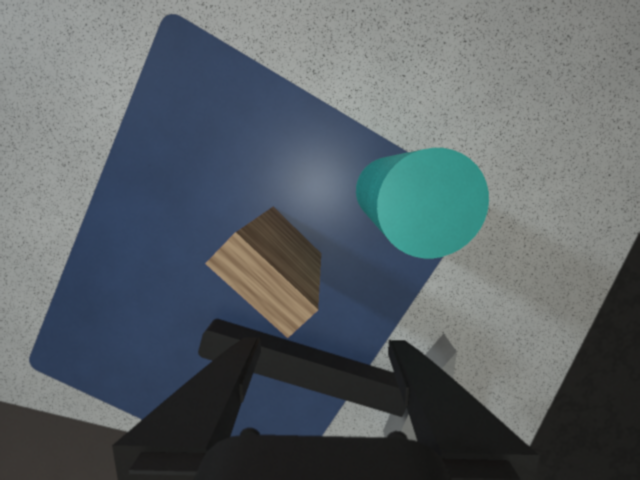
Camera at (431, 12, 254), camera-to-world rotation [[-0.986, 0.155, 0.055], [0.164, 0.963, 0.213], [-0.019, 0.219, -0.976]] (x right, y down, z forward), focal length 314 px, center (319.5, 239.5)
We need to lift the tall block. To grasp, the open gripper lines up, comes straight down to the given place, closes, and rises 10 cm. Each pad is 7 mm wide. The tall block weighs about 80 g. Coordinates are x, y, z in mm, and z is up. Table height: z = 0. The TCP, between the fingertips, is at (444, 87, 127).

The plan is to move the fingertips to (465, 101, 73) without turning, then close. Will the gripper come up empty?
Yes
